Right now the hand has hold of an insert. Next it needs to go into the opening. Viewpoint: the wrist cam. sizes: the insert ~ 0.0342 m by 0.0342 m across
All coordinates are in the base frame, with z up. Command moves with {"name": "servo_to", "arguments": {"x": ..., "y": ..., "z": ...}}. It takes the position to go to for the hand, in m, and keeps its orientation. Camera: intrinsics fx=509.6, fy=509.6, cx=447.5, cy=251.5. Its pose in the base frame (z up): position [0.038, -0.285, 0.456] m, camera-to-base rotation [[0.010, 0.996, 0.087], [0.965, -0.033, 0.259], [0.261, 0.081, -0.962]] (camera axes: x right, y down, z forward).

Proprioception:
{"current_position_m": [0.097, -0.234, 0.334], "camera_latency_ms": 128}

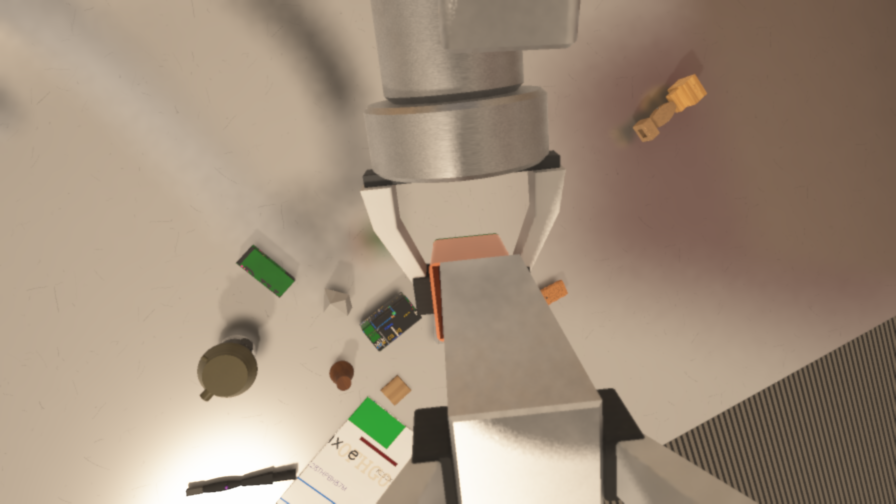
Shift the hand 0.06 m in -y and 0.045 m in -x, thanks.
{"name": "servo_to", "arguments": {"x": 0.052, "y": -0.294, "z": 0.334}}
